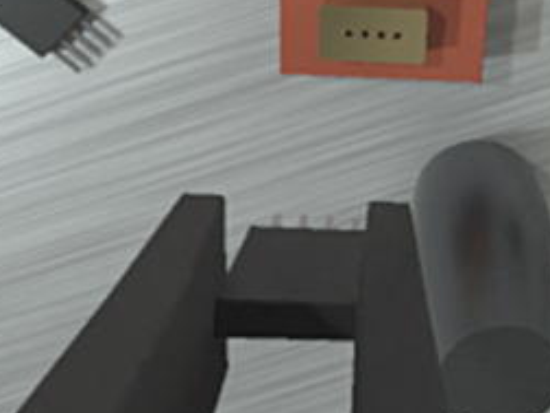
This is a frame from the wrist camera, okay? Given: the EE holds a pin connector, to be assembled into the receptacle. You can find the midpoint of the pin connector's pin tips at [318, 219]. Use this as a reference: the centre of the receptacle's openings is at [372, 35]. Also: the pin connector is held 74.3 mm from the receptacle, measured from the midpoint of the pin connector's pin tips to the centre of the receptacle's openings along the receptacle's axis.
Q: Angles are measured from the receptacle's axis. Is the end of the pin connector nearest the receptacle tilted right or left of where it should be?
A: right
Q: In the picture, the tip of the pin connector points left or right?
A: right
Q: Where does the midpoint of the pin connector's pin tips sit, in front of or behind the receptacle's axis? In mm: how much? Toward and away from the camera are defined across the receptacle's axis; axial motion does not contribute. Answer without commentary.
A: behind, 1.6 mm
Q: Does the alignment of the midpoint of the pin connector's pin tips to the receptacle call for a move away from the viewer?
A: no
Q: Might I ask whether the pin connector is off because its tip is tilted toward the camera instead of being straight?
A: No
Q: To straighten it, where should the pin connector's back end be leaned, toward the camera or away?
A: It should be leaned away from the camera.
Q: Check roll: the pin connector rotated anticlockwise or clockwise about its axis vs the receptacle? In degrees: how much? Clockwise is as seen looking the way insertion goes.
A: clockwise, 1°
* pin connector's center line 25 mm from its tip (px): [290, 309]
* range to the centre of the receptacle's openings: 19.1 cm
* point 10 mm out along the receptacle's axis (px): [370, 51]
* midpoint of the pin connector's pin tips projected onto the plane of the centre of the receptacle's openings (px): [353, 39]
